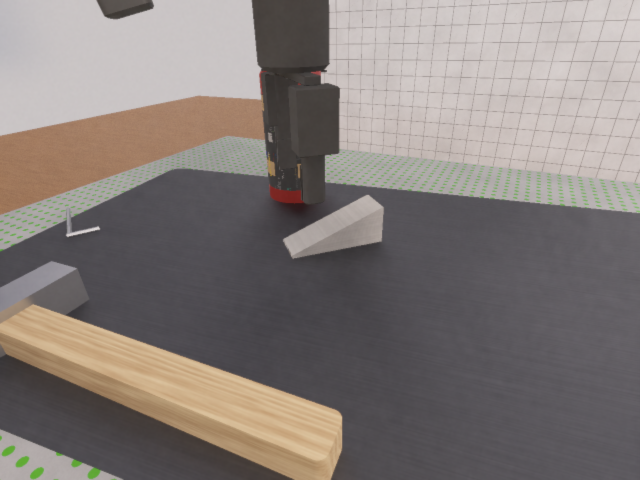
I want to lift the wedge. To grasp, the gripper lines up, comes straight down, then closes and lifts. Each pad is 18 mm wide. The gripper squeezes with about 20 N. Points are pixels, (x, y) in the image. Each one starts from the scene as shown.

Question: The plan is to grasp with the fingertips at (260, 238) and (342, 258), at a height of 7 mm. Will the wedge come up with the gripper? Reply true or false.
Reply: false

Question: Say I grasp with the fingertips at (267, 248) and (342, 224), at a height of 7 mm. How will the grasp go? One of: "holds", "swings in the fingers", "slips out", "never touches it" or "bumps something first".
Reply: bumps something first

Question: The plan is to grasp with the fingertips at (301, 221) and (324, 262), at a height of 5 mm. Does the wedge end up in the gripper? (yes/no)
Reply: yes
